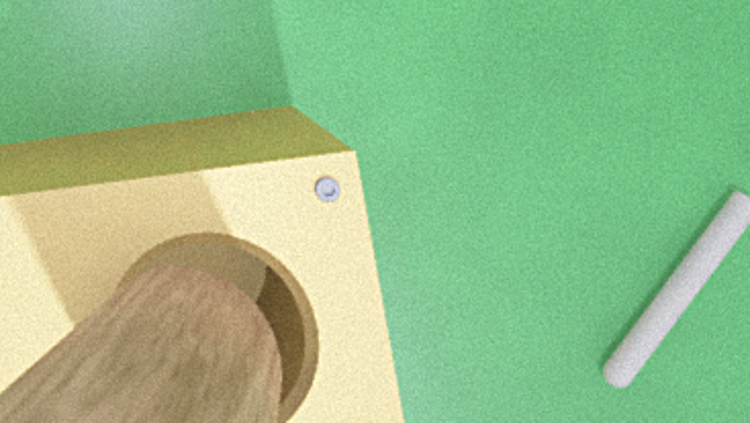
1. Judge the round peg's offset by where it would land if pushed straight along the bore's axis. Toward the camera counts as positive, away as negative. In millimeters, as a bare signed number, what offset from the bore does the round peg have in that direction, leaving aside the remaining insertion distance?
-0.9
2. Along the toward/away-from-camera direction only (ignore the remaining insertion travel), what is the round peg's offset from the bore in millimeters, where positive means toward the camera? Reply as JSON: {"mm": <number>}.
{"mm": -0.9}
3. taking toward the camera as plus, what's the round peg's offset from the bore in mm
-0.9 mm
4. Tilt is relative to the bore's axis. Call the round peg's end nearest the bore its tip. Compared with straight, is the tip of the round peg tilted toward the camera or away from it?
The tip is tilted 7° away from the camera.
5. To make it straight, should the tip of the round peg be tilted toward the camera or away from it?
The tip should be tilted 7° toward the camera.
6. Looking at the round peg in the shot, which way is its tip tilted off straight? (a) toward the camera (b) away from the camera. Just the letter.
b
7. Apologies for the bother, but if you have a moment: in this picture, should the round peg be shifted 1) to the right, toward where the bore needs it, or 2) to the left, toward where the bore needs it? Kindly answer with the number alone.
1
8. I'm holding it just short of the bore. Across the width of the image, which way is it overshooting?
To the left.
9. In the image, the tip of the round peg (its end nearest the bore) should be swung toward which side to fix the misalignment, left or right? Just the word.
left
